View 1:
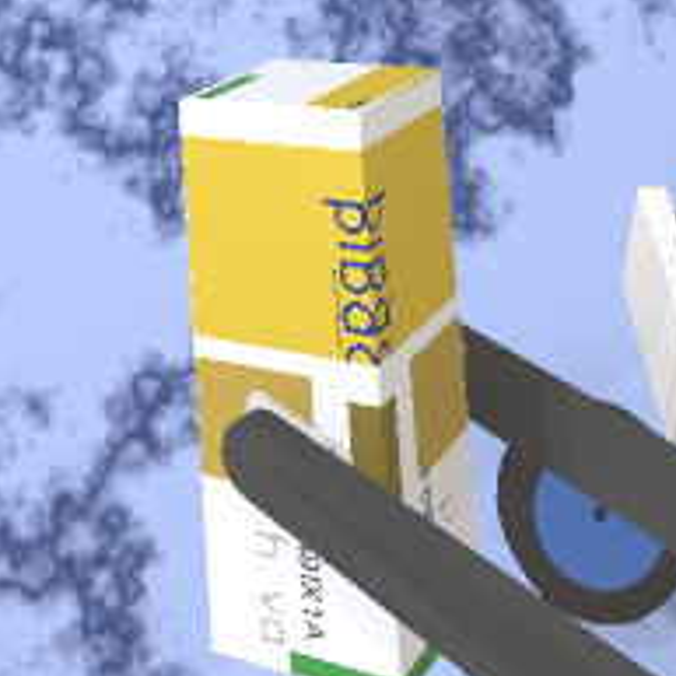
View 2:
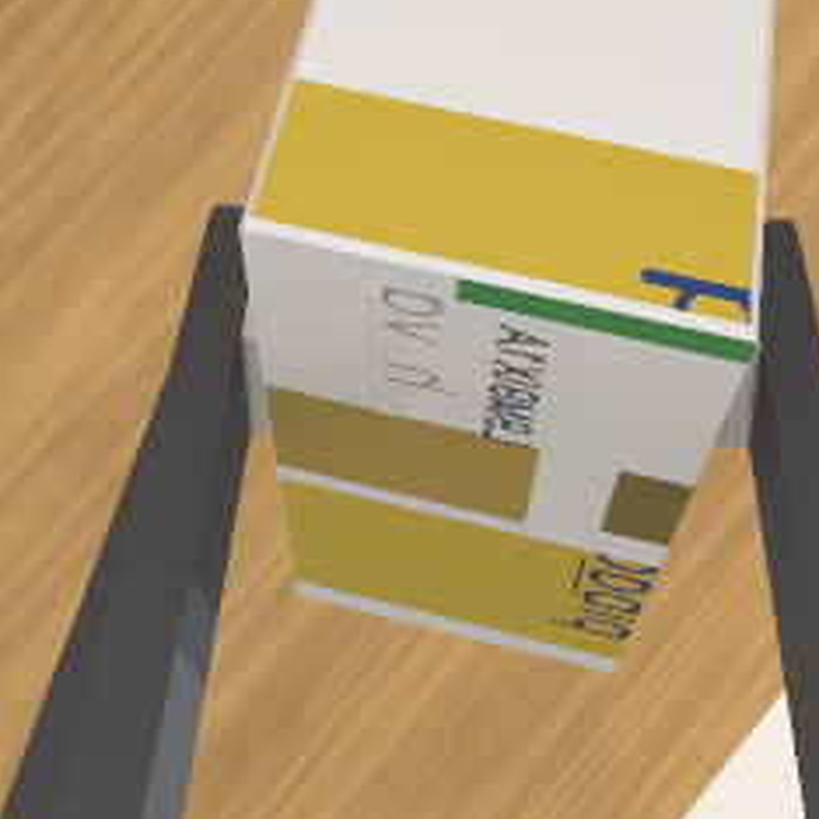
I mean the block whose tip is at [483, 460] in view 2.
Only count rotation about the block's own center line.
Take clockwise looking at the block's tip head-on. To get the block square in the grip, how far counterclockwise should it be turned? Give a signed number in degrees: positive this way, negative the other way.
-10
